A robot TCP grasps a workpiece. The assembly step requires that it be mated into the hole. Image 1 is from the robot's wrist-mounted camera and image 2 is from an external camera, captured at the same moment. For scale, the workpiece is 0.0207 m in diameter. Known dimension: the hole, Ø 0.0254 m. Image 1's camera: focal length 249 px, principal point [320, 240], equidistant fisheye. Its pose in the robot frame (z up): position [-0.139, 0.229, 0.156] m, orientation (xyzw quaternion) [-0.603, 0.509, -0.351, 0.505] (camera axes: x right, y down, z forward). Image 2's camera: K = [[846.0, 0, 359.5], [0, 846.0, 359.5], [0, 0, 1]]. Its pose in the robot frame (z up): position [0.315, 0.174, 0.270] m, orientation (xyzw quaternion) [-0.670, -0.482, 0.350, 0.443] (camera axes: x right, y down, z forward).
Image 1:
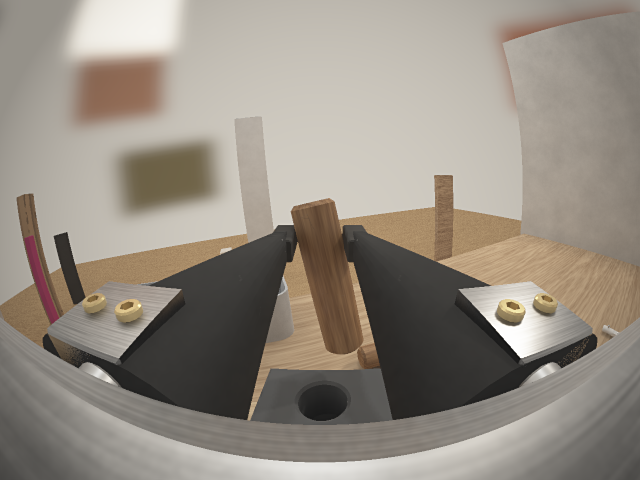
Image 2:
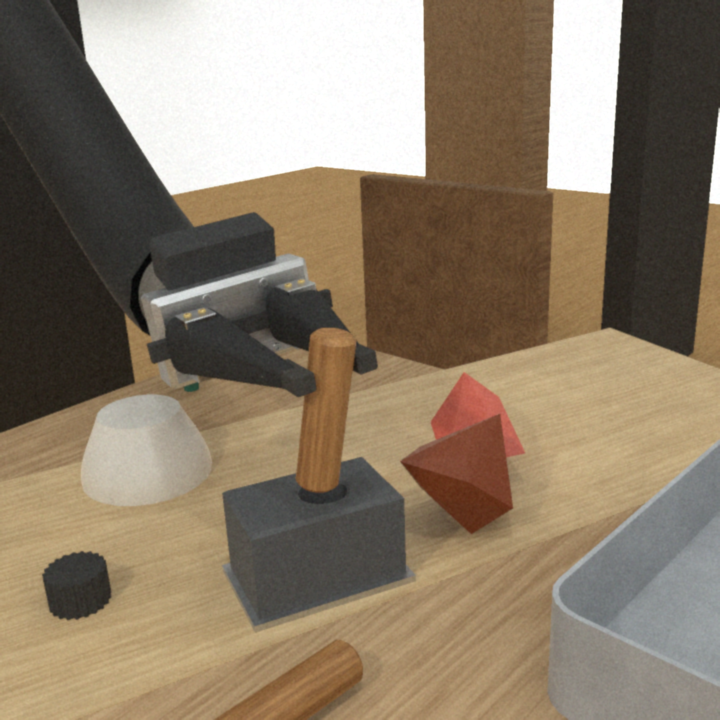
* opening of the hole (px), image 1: [322, 399]
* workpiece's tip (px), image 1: [344, 345]
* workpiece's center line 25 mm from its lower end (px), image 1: [335, 304]
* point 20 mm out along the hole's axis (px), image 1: [318, 373]
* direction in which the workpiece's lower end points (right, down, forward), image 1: [0.22, 0.96, 0.16]
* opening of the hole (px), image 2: [322, 489]
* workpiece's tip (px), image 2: [316, 483]
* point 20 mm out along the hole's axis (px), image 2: [320, 454]
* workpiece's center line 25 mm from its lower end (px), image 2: [322, 437]
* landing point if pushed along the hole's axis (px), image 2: [319, 516]
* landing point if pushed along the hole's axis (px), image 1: [346, 369]
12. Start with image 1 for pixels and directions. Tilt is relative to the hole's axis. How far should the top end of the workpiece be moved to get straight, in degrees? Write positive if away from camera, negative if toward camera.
-5°
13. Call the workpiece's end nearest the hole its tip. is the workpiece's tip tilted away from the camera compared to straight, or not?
no
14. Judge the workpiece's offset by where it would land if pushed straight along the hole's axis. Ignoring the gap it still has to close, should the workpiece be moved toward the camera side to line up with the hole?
Yes
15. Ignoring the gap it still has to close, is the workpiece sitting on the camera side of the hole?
No
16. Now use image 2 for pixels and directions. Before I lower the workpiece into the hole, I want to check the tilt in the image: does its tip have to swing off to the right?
Yes
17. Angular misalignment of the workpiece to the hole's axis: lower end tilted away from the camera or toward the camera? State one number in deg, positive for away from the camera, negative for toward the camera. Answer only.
1
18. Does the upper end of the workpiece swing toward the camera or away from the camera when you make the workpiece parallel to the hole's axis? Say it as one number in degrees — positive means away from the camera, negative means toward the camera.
1
